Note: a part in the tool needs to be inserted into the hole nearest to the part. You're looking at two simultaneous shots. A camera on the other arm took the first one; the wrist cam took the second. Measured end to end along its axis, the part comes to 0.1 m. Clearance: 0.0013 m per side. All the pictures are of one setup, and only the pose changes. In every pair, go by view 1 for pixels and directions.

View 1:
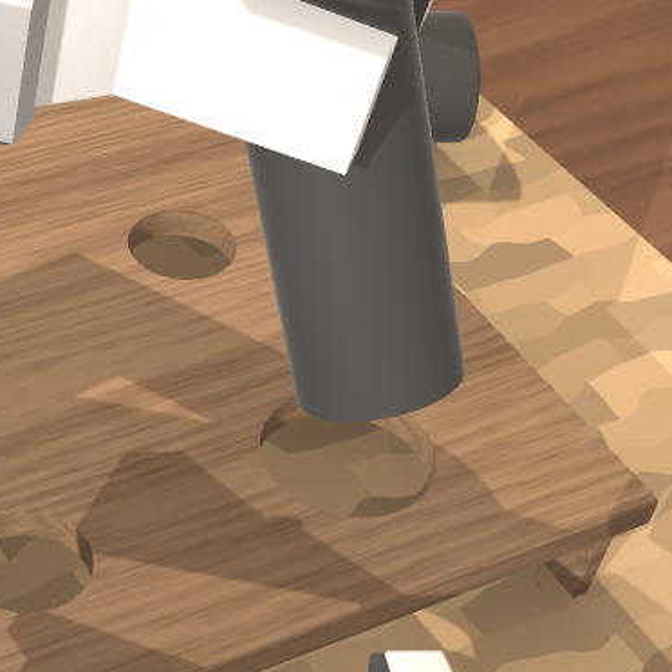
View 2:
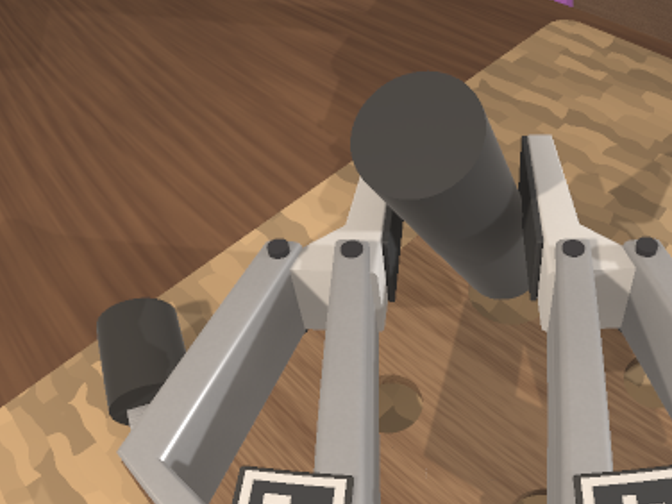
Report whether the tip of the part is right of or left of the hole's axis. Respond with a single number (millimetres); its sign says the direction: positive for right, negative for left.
+2.2
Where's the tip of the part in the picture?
[379, 382]

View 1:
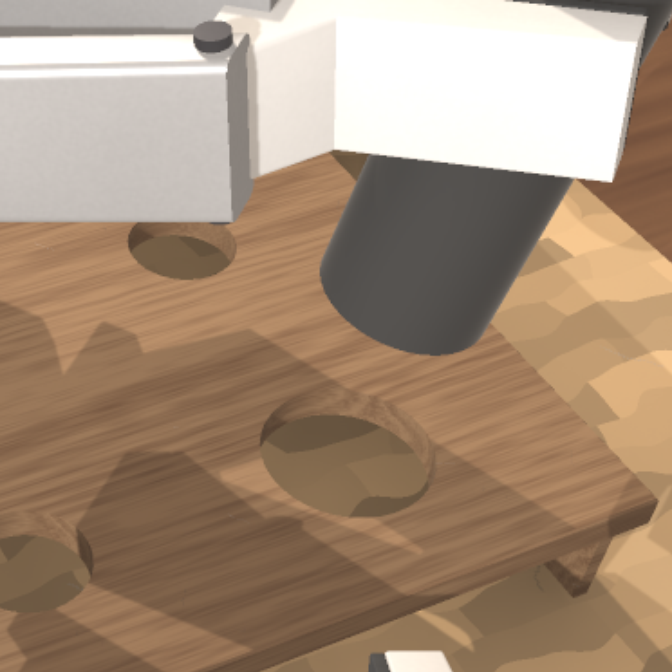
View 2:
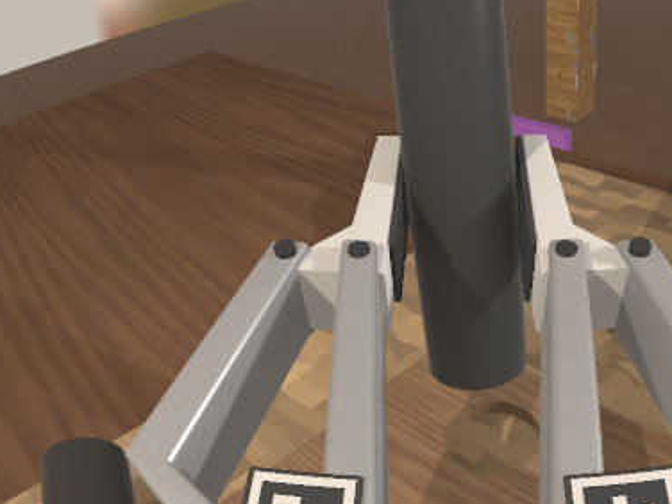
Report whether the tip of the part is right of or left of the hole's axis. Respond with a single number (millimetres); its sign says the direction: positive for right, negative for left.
+2.2
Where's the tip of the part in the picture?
[404, 291]

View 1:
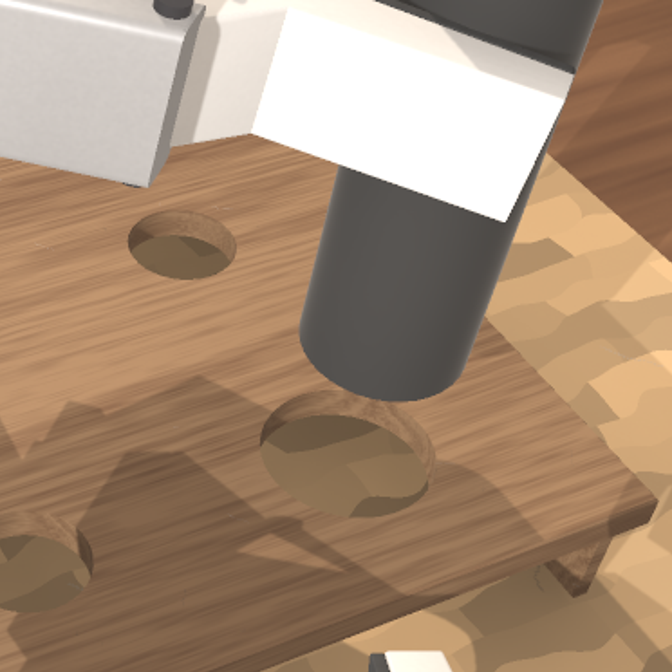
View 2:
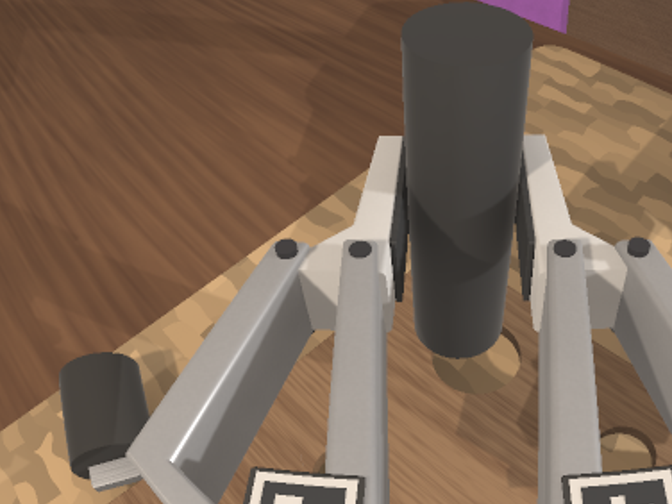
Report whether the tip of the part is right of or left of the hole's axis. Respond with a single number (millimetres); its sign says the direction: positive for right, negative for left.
+1.0
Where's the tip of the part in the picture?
[382, 340]

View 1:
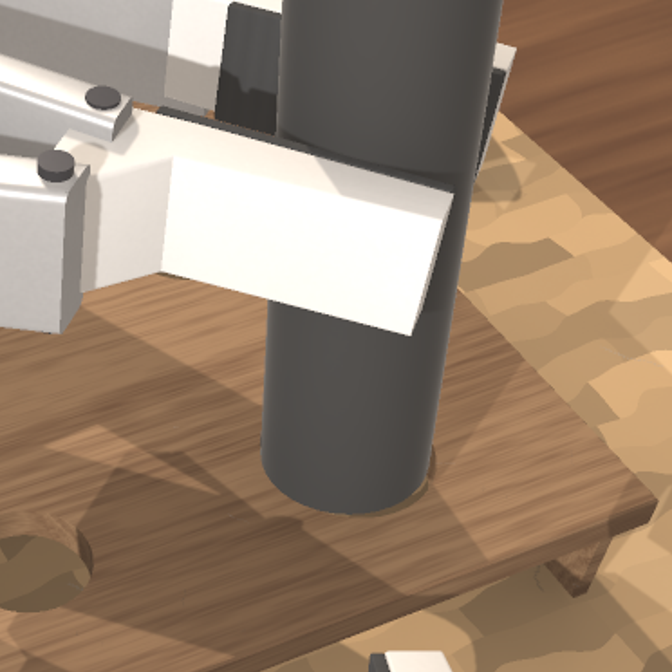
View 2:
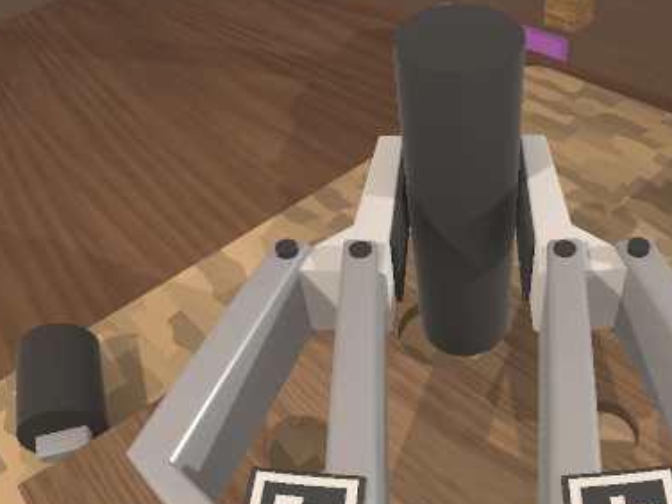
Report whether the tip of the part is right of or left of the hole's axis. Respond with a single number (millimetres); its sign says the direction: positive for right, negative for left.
-0.5
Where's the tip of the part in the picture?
[344, 454]

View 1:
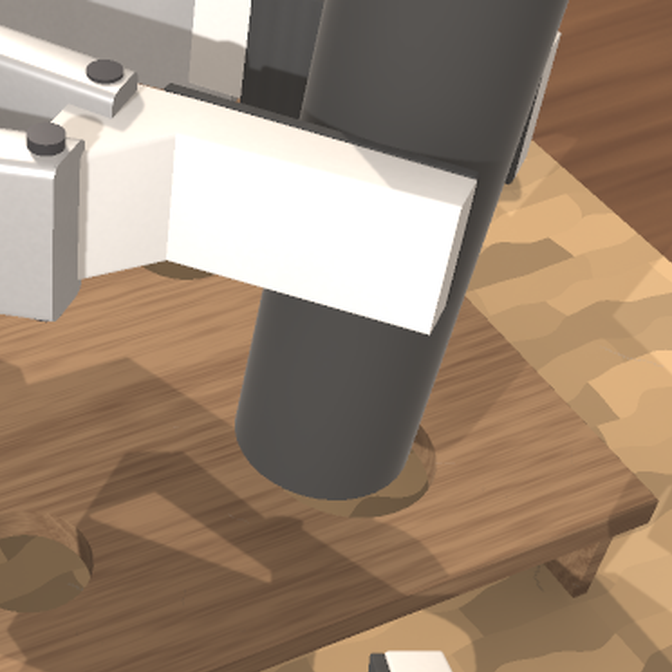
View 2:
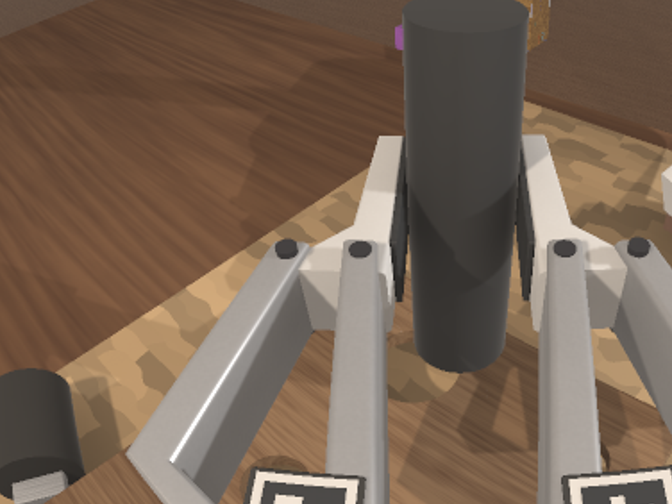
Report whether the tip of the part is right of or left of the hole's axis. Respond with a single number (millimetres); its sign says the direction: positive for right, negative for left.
-4.7
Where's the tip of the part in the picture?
[321, 433]
